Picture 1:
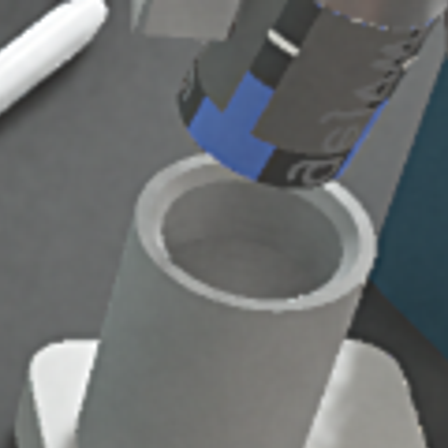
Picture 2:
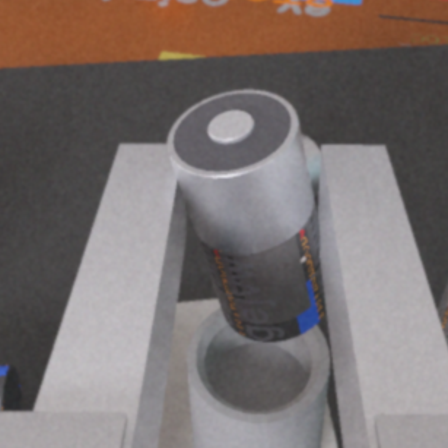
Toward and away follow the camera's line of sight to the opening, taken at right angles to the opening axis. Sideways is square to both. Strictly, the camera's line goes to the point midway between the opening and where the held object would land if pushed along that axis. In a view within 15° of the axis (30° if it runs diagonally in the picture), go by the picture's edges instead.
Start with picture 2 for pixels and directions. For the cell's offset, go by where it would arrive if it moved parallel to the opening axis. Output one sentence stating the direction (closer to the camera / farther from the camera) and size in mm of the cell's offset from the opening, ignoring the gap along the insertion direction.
The cell is 2.3 mm farther from the camera.
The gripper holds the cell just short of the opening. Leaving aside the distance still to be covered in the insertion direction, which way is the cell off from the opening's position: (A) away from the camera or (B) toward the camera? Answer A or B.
A
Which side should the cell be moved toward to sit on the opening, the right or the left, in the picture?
left
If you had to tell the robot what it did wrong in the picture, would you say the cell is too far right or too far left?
I'd say it's too far right.
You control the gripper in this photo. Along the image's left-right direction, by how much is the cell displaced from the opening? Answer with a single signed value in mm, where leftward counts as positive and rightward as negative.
-3.9 mm
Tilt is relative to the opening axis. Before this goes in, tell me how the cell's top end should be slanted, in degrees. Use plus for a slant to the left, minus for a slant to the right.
-11°
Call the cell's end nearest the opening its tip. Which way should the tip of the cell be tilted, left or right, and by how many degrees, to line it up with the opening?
Left, 11 degrees
